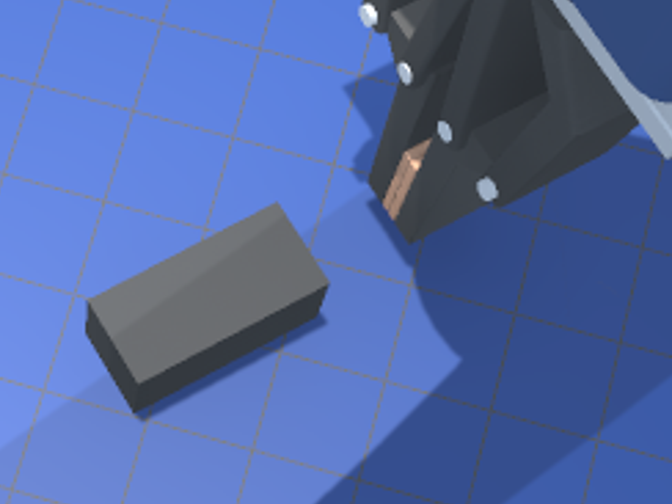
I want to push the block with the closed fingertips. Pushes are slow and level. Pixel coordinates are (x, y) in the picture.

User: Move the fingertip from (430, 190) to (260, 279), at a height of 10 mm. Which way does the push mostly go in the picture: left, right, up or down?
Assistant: left

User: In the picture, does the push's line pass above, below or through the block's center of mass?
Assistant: Through it

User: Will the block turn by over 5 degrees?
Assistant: No
